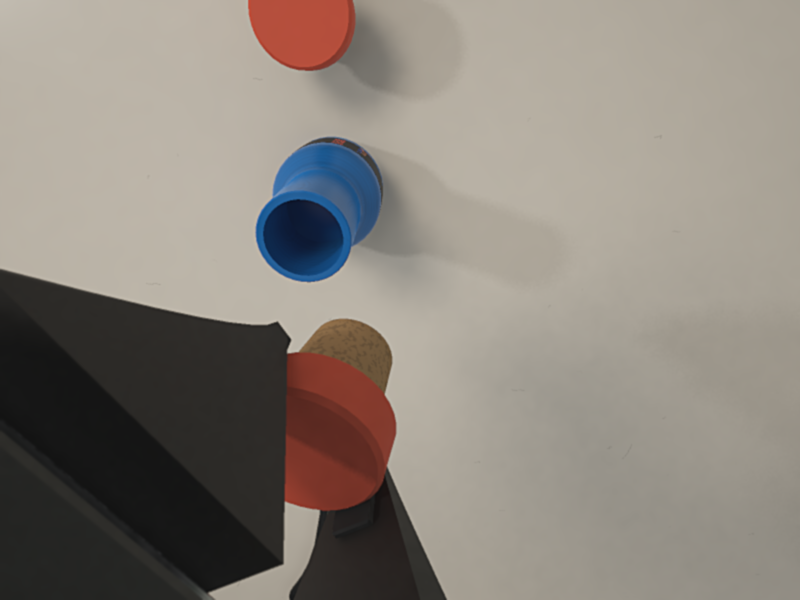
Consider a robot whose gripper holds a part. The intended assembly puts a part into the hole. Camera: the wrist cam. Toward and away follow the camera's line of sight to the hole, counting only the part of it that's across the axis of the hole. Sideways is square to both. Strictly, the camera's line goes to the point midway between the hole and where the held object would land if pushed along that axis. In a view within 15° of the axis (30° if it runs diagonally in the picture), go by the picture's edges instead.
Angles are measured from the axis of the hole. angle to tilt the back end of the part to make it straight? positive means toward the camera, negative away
+8°
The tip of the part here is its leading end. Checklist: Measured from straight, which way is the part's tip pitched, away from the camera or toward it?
The tip is pitched 8° toward the camera.
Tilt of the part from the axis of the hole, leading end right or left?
Right
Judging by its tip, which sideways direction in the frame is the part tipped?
Right
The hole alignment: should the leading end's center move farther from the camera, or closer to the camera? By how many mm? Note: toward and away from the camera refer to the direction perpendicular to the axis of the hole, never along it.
Closer, 9.6 mm
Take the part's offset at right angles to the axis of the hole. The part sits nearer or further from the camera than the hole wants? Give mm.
Further, 9.6 mm.
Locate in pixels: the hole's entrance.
x=303, y=238
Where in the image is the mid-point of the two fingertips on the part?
x=319, y=403
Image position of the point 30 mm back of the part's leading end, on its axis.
x=301, y=453
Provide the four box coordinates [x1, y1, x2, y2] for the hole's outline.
[263, 199, 343, 275]
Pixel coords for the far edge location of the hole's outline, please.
x=292, y=273
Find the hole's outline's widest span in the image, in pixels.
82 px
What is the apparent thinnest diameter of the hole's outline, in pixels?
74 px
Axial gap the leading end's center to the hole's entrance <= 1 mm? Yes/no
No
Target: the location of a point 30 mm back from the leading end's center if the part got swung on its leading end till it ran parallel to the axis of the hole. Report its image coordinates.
x=334, y=446
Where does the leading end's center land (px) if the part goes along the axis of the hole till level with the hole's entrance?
x=363, y=293
